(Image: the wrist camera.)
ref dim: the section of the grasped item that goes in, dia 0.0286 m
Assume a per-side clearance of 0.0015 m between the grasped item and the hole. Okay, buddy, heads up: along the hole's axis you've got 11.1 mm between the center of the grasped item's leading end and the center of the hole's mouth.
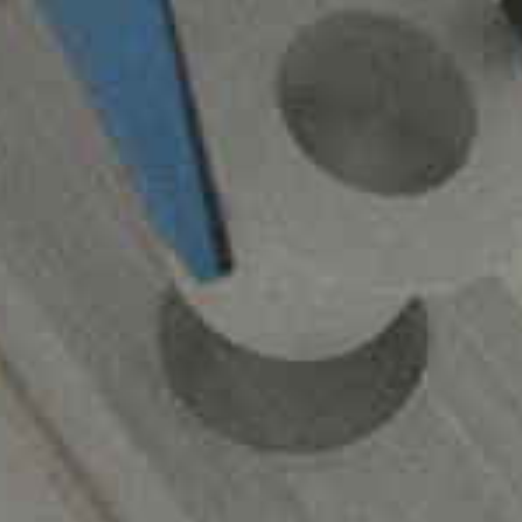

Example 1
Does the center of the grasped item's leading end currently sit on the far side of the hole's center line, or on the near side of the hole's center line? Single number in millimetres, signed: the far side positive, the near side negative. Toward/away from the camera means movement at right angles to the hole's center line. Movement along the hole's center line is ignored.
5

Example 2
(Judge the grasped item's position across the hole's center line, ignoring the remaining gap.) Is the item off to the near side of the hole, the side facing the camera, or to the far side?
far

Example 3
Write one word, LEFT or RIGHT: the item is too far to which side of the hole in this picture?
LEFT

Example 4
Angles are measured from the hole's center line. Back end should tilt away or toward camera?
away

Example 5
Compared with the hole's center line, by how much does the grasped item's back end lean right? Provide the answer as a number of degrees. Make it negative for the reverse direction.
15

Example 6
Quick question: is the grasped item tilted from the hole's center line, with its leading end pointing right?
No

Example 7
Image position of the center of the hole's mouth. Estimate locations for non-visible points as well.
(294, 331)

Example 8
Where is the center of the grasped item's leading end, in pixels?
(289, 242)

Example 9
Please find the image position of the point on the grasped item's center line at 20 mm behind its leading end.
(343, 158)

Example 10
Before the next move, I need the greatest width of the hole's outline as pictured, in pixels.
272

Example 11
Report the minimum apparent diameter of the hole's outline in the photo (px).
235

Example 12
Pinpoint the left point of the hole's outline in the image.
(156, 329)

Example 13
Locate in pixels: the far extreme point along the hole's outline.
(295, 218)

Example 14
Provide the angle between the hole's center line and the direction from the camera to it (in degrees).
29

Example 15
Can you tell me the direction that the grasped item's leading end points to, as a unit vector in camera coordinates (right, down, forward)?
[-0.39, 0.35, 0.85]

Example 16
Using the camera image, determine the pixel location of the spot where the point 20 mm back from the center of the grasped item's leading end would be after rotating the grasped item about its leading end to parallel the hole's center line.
(290, 136)

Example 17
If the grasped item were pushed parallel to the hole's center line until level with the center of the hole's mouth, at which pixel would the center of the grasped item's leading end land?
(289, 292)
